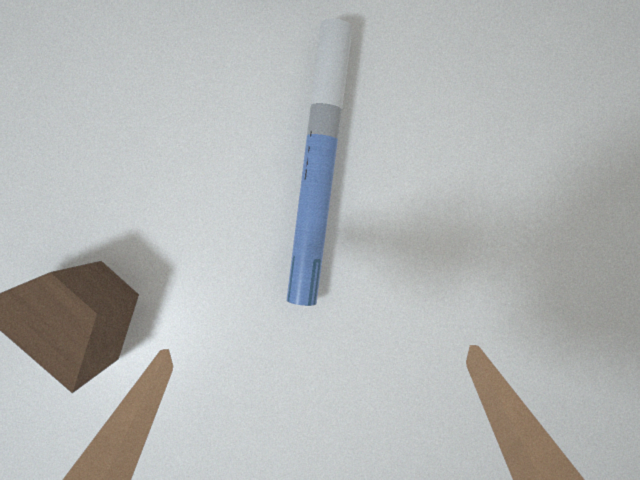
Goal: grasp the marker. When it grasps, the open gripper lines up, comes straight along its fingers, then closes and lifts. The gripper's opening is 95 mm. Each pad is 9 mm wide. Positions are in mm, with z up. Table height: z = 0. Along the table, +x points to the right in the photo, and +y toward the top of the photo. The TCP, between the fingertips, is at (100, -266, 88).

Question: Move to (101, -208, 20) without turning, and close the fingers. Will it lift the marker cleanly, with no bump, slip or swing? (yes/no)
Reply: no
